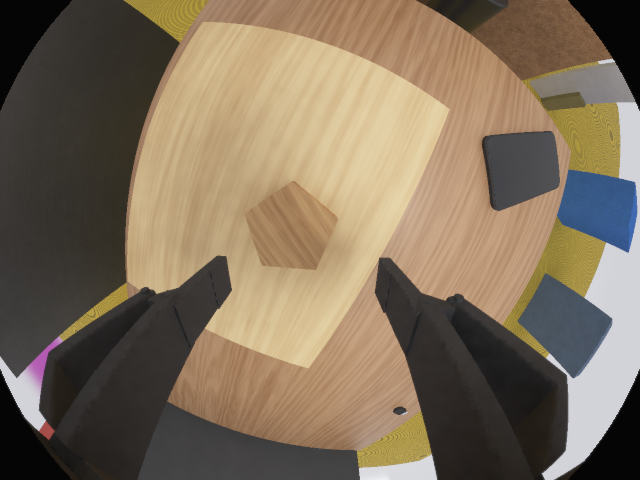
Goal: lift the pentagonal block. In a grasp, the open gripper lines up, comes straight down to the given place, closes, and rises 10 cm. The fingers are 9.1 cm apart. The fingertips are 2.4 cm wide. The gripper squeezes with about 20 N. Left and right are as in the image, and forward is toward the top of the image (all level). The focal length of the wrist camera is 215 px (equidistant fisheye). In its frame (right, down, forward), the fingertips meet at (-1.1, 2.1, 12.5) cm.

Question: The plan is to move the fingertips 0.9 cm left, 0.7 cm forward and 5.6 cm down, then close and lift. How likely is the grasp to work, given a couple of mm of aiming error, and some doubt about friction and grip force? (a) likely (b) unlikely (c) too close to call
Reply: a

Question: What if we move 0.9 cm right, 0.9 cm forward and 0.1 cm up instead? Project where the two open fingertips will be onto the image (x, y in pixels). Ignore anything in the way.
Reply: (240, 261) and (393, 262)

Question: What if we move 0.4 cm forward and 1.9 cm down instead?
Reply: (238, 255) and (370, 257)

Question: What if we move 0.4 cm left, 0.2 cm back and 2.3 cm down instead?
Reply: (236, 261) and (363, 263)

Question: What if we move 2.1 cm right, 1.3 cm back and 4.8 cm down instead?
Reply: (276, 263) and (385, 263)

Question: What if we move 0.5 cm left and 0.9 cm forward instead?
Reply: (220, 259) and (370, 261)

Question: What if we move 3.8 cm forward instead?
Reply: (221, 213) and (382, 213)

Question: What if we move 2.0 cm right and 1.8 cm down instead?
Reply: (266, 263) and (397, 263)

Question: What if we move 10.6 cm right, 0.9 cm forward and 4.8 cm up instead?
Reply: (438, 304) and (545, 283)
